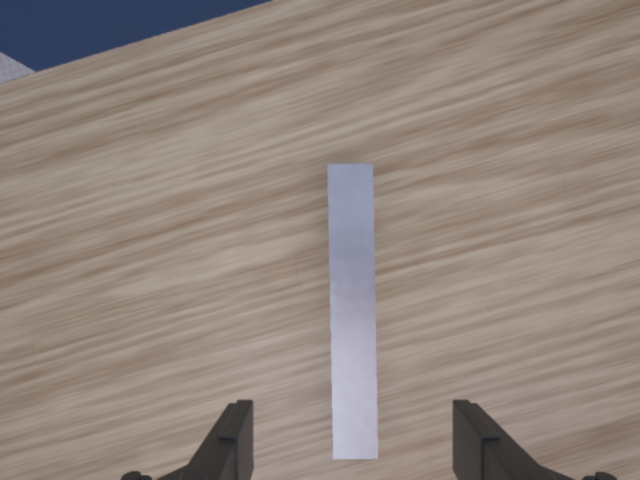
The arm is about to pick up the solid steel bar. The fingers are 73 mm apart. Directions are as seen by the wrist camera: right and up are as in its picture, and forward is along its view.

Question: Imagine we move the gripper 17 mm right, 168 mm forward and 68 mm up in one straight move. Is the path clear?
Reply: Yes
